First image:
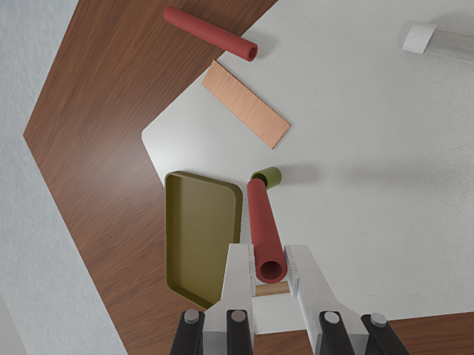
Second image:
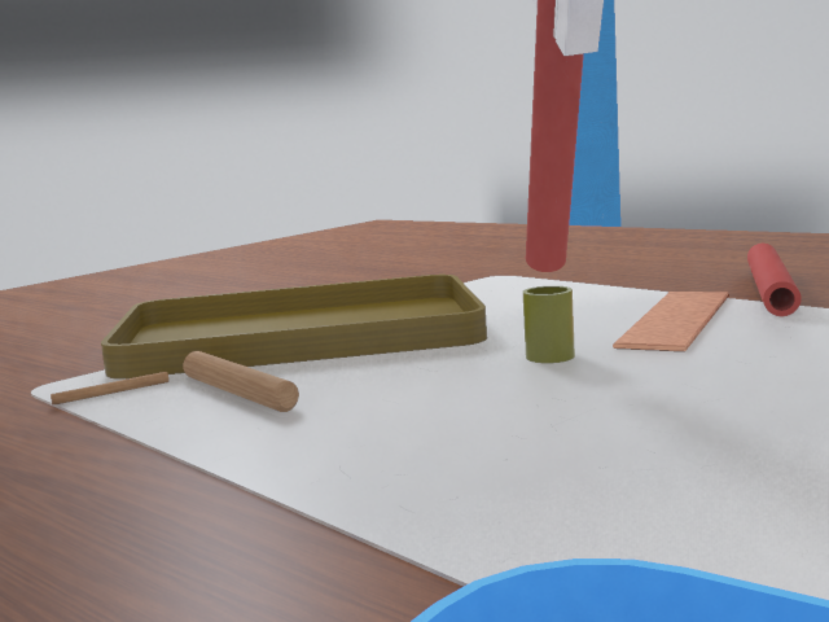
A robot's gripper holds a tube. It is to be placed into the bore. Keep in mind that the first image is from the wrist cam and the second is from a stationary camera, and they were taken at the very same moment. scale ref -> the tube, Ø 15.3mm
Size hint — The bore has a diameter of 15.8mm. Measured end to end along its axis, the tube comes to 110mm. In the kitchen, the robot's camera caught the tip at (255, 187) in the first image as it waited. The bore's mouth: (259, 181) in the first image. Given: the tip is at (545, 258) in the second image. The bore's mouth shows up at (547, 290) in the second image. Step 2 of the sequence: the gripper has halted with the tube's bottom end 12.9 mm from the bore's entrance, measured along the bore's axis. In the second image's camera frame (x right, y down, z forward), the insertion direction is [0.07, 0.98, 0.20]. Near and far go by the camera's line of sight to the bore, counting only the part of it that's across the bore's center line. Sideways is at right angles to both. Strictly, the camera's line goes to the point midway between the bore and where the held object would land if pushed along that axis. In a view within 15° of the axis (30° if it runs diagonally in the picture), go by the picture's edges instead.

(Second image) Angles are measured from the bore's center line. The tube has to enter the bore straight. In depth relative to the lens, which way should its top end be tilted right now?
Away from the lens
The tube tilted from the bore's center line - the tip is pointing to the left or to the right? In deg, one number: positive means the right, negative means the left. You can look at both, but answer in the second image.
-5
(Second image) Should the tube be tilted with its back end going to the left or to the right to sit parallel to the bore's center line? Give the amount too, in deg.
Left, 5°
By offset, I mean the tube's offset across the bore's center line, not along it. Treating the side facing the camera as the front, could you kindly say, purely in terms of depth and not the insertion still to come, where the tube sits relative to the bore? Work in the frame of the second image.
In front of it
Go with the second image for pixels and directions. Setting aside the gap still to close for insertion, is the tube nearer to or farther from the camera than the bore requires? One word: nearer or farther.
nearer
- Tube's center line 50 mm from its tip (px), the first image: (260, 212)
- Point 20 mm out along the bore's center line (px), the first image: (247, 186)
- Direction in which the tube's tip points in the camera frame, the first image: [0.00, -0.31, 0.95]
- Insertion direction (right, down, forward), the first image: [0.54, -0.19, 0.82]
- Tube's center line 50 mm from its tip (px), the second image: (552, 149)
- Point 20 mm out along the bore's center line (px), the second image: (545, 238)
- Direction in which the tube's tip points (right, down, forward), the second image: [0.05, 0.71, 0.70]
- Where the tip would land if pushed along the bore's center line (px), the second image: (547, 292)
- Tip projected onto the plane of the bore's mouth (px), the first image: (263, 183)
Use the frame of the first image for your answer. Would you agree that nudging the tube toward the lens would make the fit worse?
Yes
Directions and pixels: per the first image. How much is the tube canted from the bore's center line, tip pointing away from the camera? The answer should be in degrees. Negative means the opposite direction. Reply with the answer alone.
27
